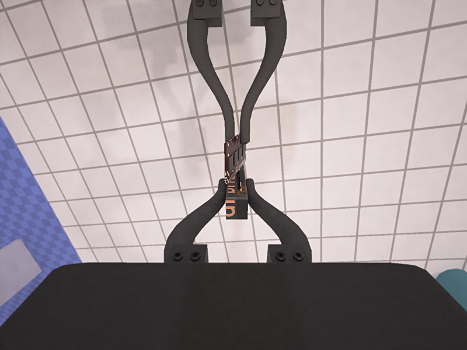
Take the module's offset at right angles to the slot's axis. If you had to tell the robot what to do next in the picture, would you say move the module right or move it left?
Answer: I'd say move it right.
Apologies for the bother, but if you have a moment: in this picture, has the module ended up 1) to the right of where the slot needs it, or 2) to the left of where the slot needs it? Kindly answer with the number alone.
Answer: 2
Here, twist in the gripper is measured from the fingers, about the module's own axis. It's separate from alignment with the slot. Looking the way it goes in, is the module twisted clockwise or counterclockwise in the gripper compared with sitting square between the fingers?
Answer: It's twisted clockwise in the gripper.
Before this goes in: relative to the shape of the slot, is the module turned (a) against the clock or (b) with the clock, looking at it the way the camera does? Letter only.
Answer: b
